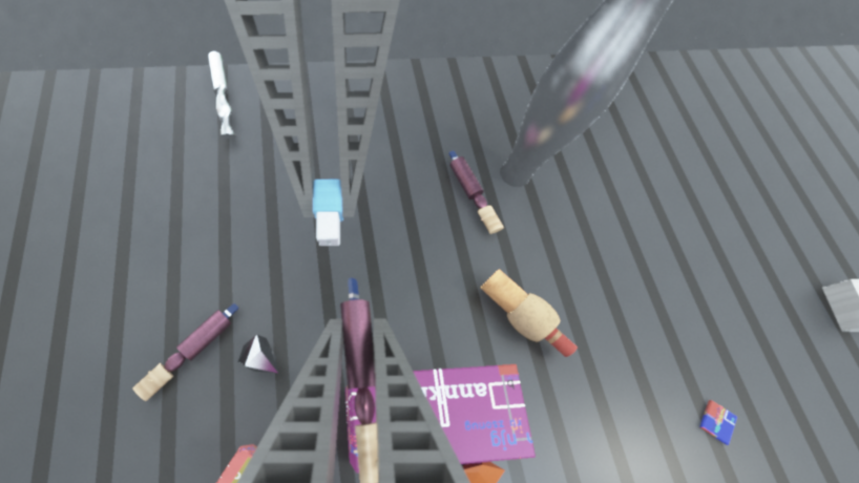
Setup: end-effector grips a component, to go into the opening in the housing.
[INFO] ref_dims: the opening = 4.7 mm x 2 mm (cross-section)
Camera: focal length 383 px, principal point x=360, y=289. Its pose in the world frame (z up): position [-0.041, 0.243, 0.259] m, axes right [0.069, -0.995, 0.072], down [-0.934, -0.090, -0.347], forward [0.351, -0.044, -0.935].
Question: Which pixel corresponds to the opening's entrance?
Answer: x=328, y=242
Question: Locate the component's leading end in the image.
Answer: x=352, y=278
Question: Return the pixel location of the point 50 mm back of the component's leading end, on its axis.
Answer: x=365, y=412
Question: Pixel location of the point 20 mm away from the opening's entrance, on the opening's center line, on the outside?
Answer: x=328, y=291
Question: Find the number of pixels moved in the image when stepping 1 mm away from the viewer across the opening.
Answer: 0.6
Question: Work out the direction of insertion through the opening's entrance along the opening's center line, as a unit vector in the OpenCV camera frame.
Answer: [-0.01, -0.99, 0.14]
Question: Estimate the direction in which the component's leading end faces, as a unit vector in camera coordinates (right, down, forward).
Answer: [-0.10, -0.96, 0.25]
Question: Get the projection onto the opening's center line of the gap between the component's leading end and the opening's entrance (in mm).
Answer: 15.7 mm
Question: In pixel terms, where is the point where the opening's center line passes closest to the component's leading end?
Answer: x=328, y=280
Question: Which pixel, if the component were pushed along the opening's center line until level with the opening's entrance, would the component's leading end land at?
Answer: x=352, y=239
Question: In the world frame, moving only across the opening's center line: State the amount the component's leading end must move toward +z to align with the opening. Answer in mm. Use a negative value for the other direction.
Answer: -4.4
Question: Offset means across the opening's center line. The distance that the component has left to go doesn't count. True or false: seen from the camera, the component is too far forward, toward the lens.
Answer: True
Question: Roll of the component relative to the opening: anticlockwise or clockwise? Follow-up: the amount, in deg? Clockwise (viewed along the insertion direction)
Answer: Can't tell exactly from this view: somewhere between 12.0 degrees anticlockwise and 56.0 degrees anticlockwise. I'd look again from closer, or from another side.
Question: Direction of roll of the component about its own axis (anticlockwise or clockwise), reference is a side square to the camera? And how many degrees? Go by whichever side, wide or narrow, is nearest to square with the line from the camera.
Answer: Hard to tell from this view: somewhere between 25.0 degrees anticlockwise and 69.0 degrees anticlockwise. I'd look again from closer, or from another side.
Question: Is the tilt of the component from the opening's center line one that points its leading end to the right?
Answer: No
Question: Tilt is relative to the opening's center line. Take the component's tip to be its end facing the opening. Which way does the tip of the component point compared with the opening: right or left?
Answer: Left
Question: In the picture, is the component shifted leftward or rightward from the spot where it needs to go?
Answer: It's shifted rightward.
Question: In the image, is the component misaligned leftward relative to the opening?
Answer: No
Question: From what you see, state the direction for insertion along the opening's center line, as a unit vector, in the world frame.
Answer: [0.97, 0.09, 0.21]
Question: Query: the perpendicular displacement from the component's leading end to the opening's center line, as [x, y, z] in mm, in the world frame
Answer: [0.1, 9.4, -4.4]
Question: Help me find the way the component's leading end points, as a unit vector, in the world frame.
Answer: [0.98, 0.17, 0.10]
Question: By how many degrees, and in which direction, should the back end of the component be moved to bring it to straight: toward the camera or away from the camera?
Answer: 6.7°, away from the camera
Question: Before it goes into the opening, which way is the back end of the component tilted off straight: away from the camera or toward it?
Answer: The back end is tilted 6.7° toward the camera.
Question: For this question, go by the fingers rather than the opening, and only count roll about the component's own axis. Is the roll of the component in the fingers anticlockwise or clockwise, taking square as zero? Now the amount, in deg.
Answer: Unclear from this view: probably between 20.0 degrees anticlockwise and 64.0 degrees anticlockwise. I'd look again from closer, or from another side.
